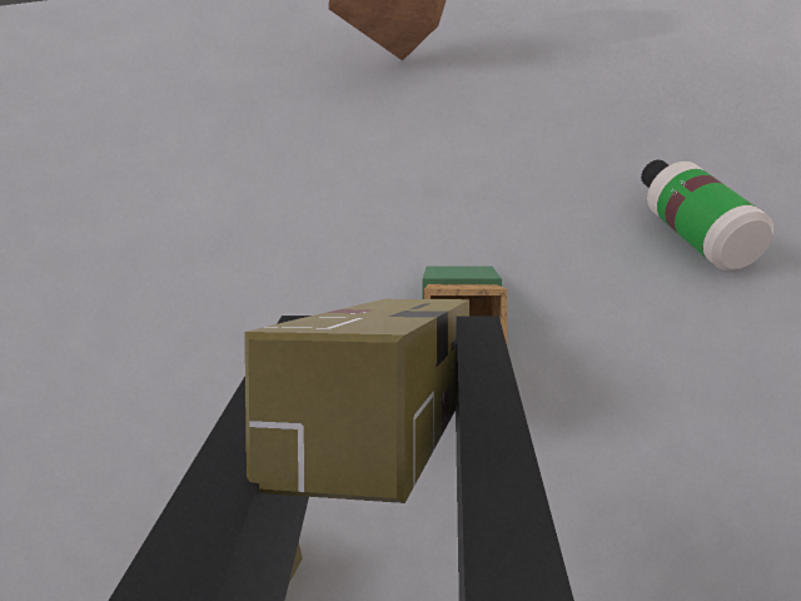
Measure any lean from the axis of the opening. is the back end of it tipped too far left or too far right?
left

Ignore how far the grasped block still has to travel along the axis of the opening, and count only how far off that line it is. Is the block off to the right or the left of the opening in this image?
The left

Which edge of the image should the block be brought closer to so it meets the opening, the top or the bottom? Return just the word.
bottom

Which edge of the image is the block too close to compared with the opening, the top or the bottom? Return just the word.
top

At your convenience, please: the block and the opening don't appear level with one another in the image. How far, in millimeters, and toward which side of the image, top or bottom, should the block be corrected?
Toward the bottom, 1.4 mm
